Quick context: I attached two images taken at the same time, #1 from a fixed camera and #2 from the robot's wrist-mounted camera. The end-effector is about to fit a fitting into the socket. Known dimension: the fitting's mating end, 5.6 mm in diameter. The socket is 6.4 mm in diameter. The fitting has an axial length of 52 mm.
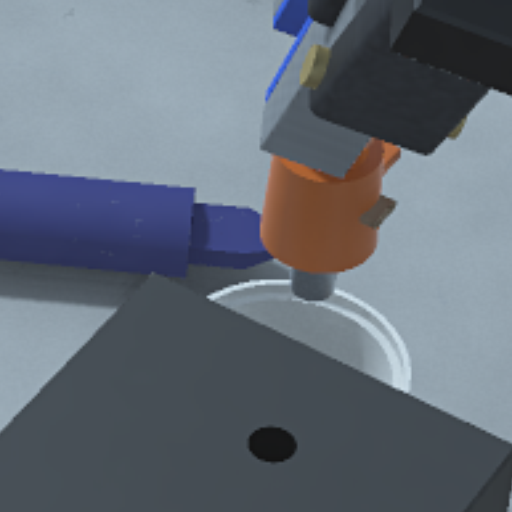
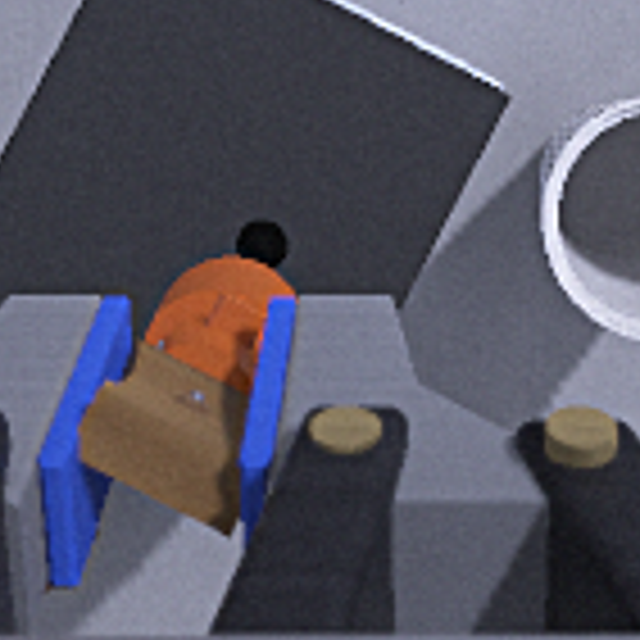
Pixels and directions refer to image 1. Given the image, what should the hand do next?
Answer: Shift the fitting 2.7 mm left and 0.7 mm to the near side. Then guide it straight in.
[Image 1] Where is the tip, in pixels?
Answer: (312, 287)
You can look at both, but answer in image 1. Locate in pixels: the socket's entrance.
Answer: (272, 444)
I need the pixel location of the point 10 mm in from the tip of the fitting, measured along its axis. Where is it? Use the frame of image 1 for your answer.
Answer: (319, 226)
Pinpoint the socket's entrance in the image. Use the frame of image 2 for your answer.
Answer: (262, 245)
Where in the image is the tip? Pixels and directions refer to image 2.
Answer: (239, 313)
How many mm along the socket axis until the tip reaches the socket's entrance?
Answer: 28.1 mm
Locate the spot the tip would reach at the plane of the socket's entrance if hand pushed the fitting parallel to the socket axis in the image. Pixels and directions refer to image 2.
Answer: (267, 268)
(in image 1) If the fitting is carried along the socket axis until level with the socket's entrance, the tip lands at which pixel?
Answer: (293, 443)
